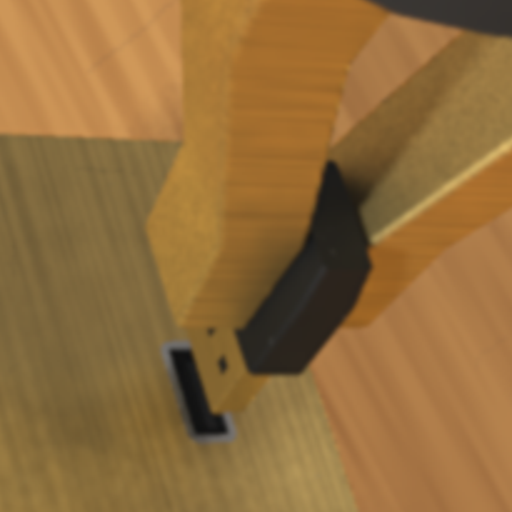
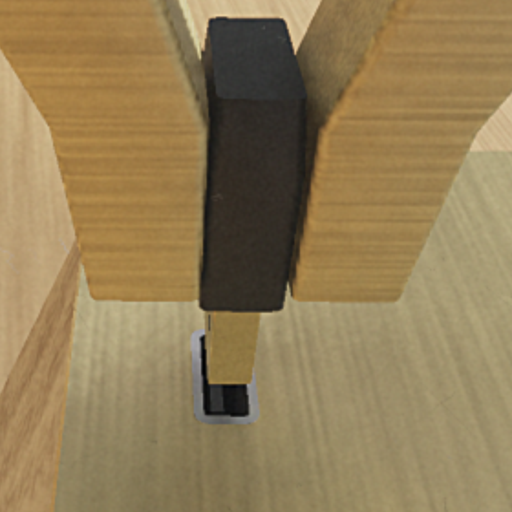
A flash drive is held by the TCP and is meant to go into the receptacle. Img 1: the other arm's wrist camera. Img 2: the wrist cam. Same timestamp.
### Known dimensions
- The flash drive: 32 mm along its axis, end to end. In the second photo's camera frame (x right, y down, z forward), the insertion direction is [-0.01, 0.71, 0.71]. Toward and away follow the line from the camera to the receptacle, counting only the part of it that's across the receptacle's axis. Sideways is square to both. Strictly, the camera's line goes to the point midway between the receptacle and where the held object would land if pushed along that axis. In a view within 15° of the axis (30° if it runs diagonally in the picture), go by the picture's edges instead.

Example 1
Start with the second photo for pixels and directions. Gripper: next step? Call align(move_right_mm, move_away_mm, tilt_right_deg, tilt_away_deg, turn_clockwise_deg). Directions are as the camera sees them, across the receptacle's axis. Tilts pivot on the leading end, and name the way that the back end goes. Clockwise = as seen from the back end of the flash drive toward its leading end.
align(0.0, 0.0, 0, 0, 0)
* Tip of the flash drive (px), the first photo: (213, 371)
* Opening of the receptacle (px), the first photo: (198, 391)
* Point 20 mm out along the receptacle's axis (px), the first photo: (266, 299)
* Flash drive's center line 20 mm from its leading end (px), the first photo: (284, 276)
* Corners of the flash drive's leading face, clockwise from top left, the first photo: (184, 329), (216, 329), (243, 413), (211, 414)
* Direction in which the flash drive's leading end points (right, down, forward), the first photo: [-0.43, 0.38, 0.82]
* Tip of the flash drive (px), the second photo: (226, 344)
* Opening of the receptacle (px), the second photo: (223, 373)
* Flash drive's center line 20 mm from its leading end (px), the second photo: (241, 186)
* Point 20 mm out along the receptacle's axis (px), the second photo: (237, 228)
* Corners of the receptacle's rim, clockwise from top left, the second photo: (199, 335), (241, 335), (250, 416), (203, 416)
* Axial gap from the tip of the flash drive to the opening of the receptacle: 5 mm
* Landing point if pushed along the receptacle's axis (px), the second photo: (223, 373)
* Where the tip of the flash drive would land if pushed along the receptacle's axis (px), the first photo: (198, 391)
